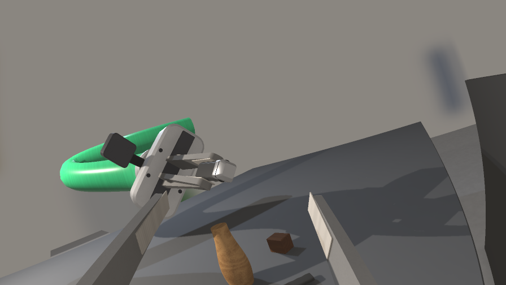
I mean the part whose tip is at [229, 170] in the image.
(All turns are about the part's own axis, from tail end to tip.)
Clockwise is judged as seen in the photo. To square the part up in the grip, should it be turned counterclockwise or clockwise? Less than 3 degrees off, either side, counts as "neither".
Clockwise
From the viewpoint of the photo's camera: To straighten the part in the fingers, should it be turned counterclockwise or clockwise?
Clockwise
